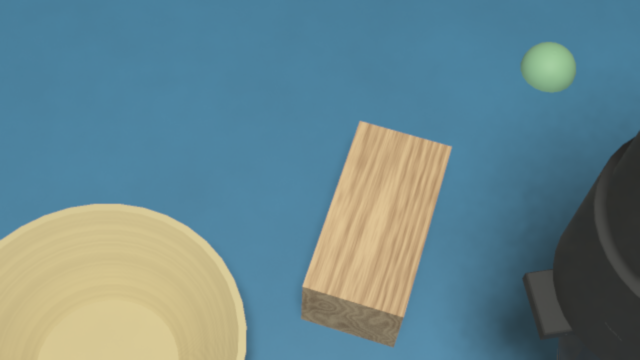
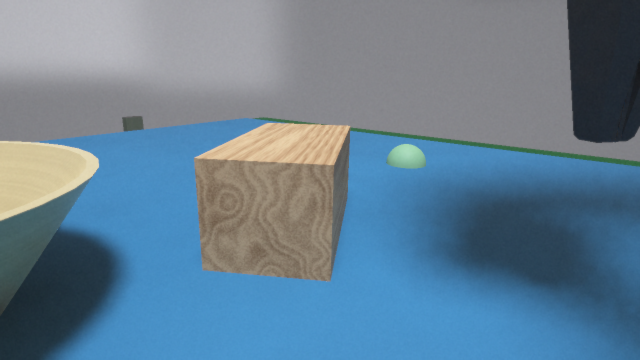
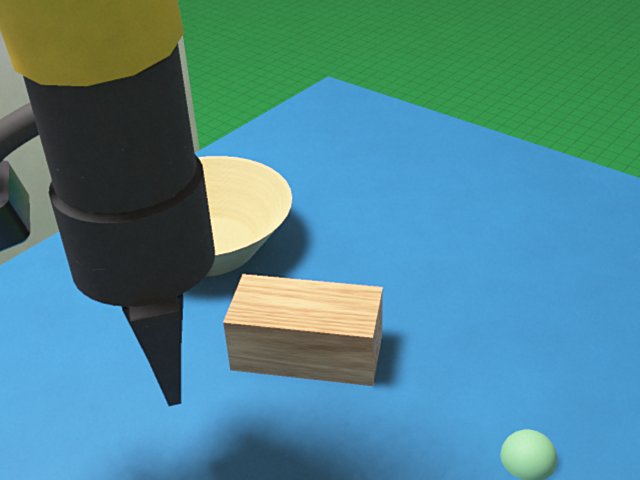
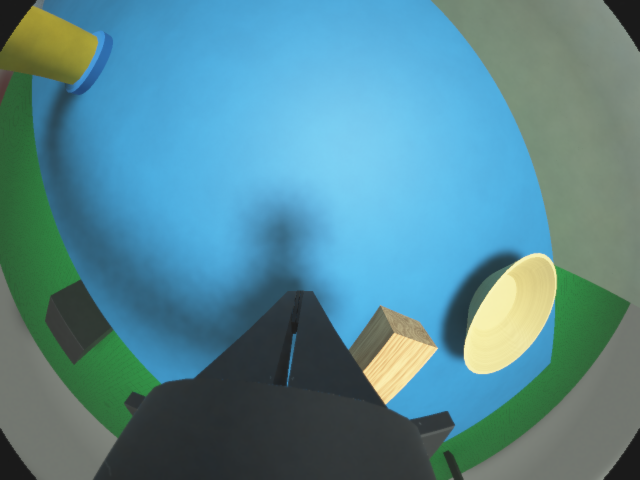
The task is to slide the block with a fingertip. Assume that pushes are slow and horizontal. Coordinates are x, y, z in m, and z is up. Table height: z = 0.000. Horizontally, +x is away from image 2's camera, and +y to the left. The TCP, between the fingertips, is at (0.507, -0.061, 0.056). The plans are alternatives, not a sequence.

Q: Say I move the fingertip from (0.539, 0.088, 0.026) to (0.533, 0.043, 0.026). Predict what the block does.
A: It slides, and turns counterclockwise by about 25° (seen from above).

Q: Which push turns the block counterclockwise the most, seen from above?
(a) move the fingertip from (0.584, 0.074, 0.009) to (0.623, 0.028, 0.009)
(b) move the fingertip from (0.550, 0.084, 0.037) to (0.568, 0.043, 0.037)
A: (b)

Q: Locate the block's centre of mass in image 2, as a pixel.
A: (291, 183)

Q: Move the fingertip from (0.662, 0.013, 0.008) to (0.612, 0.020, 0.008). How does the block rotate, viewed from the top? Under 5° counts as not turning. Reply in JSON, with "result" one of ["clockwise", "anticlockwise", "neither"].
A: {"result": "neither"}

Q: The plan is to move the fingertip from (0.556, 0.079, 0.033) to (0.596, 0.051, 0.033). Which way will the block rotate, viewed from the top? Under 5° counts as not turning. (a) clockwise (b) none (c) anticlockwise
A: a

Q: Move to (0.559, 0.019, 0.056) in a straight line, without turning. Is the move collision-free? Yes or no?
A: Yes

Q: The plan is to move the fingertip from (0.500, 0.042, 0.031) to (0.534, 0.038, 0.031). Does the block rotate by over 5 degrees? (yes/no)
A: no

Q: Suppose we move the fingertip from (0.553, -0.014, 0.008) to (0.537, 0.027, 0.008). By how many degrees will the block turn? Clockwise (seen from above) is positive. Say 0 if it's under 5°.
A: 28

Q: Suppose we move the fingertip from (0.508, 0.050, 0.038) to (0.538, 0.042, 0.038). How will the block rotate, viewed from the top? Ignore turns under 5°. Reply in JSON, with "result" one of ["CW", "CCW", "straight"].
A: {"result": "straight"}

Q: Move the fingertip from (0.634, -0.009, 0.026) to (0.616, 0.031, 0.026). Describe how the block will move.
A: It slides, and turns counterclockwise by about 20° (seen from above).

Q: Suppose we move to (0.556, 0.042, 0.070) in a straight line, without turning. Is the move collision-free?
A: Yes
